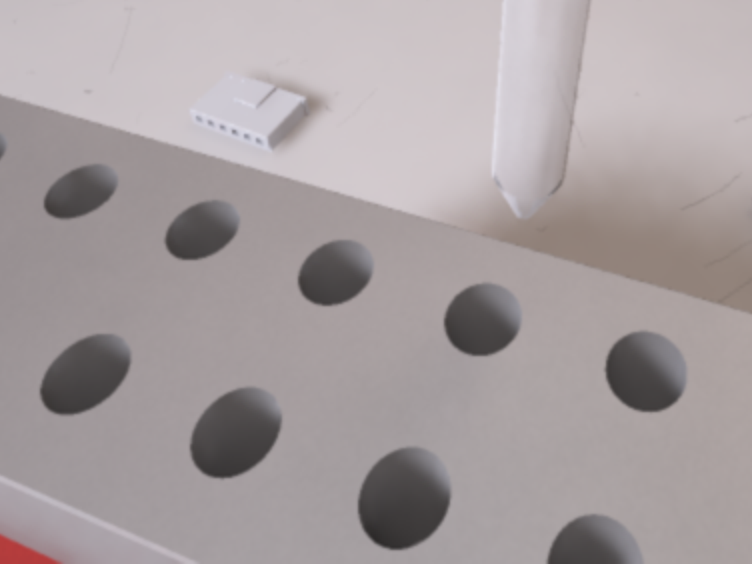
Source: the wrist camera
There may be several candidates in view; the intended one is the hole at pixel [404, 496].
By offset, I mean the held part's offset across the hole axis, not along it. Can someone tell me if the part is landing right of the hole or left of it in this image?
It's landing right of it.
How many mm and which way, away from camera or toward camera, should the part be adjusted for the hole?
22.5 mm toward the camera.
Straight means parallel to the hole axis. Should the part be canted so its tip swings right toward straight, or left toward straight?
Right
